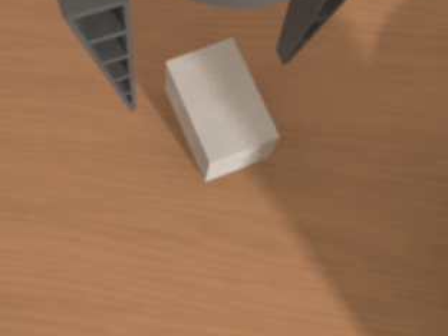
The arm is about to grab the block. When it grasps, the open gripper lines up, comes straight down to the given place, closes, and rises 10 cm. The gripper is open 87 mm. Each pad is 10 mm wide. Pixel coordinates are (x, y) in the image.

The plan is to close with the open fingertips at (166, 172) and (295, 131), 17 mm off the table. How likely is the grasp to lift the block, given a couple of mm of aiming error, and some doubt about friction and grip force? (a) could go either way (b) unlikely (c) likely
c
